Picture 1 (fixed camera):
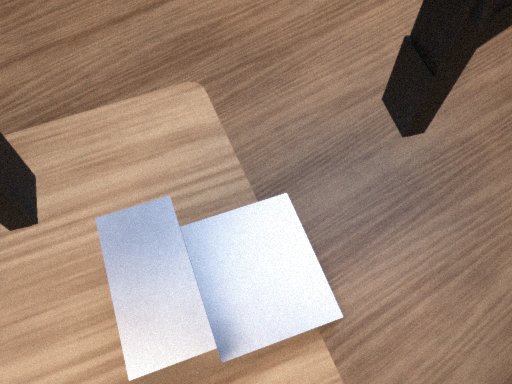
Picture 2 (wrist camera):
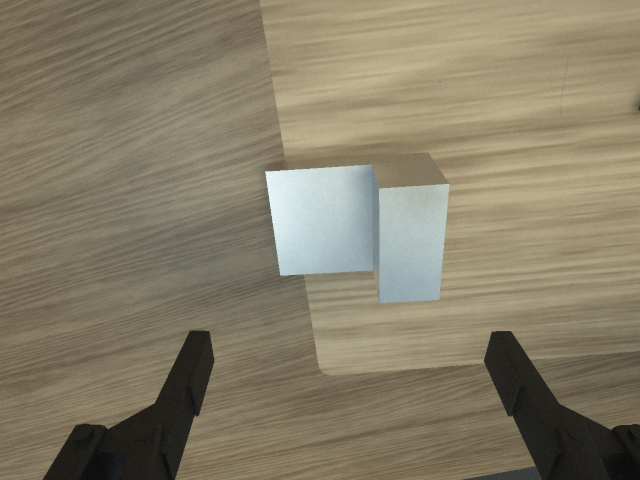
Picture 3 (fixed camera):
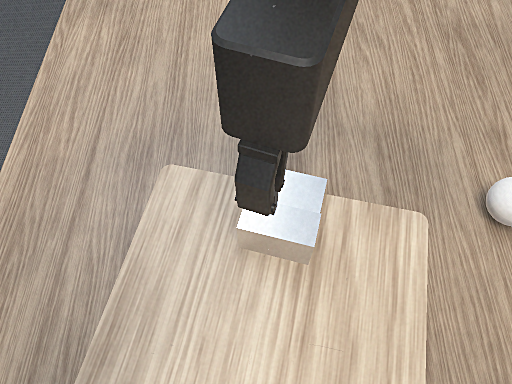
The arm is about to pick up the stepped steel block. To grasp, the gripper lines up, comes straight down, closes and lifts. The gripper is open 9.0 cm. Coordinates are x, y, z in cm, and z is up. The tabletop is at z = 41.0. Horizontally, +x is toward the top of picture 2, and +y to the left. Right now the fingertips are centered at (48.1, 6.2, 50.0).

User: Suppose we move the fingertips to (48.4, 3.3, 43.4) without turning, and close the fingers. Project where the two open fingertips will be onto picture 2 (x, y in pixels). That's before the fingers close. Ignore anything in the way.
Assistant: (305, 237) and (502, 238)

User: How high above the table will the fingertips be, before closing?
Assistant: 2.4 cm

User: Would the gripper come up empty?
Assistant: No.

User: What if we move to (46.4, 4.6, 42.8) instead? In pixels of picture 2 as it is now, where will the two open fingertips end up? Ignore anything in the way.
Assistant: (280, 266) and (463, 267)

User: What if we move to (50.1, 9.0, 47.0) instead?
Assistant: (146, 248) and (392, 248)

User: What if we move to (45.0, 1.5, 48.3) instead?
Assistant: (348, 373) and (573, 373)

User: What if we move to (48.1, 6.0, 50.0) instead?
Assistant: (218, 345) and (493, 346)

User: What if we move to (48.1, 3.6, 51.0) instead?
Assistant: (287, 369) and (581, 370)

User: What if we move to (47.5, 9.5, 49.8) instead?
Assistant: (118, 355) and (384, 355)

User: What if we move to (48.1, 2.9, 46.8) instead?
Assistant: (312, 287) and (542, 288)
